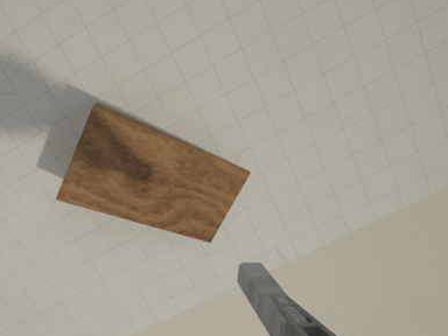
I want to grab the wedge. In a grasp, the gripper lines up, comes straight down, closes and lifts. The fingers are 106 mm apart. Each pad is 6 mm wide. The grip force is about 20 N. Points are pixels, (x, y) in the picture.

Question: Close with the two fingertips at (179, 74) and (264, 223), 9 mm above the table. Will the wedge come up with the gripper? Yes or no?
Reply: No
